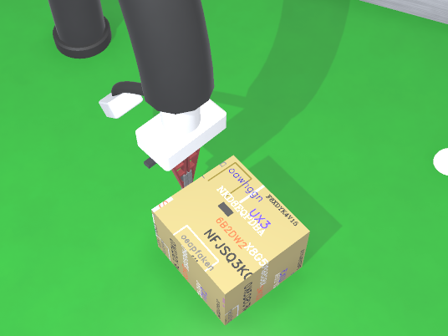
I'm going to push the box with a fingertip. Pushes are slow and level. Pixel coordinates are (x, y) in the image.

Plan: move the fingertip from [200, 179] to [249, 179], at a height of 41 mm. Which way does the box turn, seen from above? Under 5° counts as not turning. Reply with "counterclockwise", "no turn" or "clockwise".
clockwise
